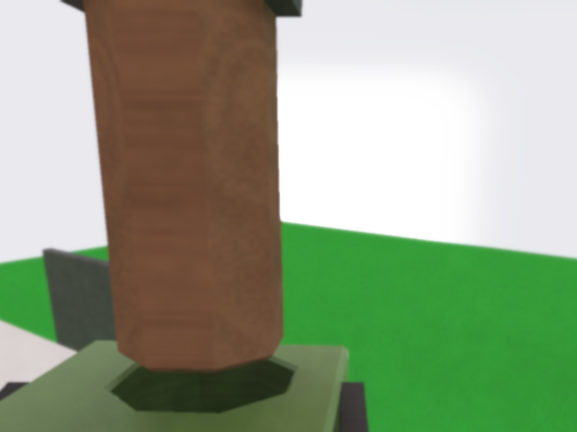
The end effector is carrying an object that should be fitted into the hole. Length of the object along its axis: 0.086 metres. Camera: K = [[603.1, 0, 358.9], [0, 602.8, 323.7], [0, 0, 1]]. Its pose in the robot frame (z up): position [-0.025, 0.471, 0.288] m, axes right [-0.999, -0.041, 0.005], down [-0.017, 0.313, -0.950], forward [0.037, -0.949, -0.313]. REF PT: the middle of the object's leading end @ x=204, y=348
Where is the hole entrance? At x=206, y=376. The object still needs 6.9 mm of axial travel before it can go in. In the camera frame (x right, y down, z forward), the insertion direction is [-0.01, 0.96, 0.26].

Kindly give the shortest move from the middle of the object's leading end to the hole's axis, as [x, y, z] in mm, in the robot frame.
[0.0, 0.0, 0.0]
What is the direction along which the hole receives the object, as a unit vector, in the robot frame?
[0.00, 0.05, -1.00]
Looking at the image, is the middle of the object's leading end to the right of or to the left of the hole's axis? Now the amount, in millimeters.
0 mm
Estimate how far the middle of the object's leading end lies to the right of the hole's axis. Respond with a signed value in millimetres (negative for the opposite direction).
0
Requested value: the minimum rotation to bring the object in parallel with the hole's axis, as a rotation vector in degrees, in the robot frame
[0, 0, 0]
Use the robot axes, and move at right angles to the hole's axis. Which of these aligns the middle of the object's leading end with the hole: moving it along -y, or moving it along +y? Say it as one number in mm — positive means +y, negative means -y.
0
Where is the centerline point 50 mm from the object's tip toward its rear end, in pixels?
x=191, y=119
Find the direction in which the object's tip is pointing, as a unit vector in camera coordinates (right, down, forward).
[-0.01, 0.96, 0.26]
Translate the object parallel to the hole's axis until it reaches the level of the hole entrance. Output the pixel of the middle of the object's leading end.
x=206, y=376
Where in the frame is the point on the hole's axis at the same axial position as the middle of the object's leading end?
x=204, y=348
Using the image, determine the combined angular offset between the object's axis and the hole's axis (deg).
0 degrees
